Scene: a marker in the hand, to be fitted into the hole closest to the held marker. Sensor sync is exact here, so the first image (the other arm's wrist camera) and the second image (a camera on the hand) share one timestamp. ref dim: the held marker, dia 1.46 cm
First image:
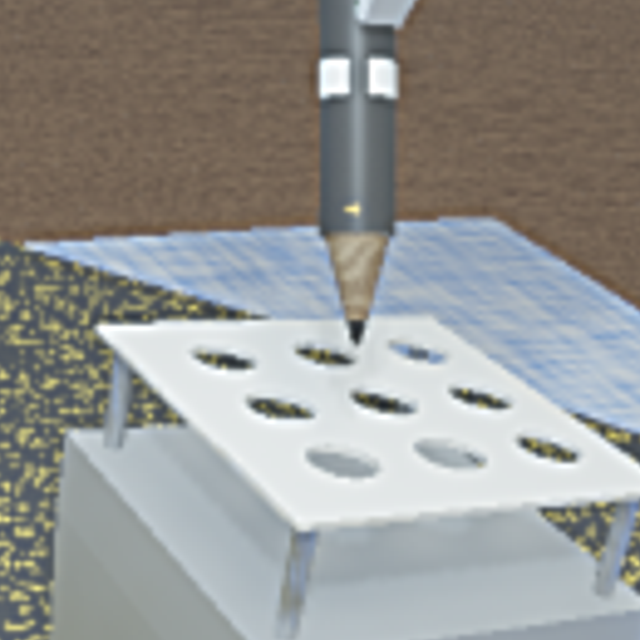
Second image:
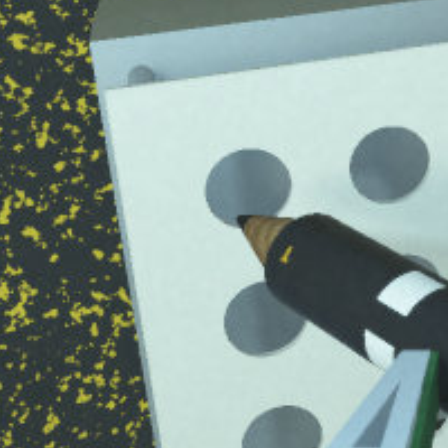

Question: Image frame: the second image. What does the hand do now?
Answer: Tilt the marker's back end 23.3° left and 5.4° toward the camera, pivoting on its leading end. Shift the marker 0.25 cm right and 0.46 cm away from the camera. Then slide it straight in.
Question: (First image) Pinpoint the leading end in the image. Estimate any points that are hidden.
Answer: (356, 346)
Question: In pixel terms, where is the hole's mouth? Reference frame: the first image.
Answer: (342, 461)
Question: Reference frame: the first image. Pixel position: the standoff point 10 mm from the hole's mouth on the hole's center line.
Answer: (352, 415)
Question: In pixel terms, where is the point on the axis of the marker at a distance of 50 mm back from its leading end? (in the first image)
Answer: (357, 85)
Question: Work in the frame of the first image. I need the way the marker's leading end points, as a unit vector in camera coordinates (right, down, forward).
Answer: [-0.01, 1.00, 0.06]
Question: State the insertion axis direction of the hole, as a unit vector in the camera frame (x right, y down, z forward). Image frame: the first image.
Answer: [-0.14, 0.89, 0.44]
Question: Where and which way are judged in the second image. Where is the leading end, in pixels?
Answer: (240, 218)
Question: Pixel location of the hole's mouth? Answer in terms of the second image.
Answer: (248, 189)
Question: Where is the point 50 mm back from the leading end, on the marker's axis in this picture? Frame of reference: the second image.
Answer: (421, 328)
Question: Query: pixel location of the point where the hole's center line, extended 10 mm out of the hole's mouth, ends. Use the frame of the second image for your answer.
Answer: (253, 207)
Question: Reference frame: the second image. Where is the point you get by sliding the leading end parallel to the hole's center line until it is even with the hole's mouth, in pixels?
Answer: (229, 169)
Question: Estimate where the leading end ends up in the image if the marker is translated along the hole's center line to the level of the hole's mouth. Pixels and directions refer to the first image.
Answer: (331, 469)
